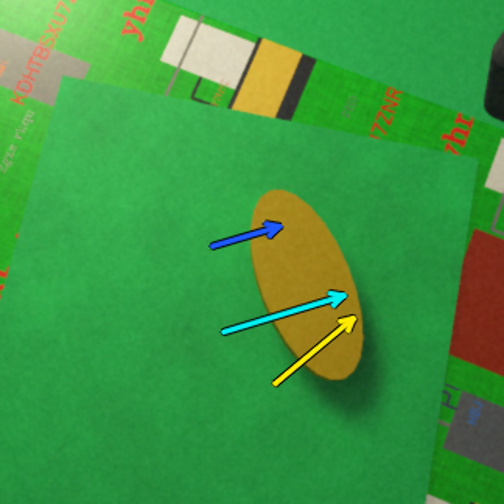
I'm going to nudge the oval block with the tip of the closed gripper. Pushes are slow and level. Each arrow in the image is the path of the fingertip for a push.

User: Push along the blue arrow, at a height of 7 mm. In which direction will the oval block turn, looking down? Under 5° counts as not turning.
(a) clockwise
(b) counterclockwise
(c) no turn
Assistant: a
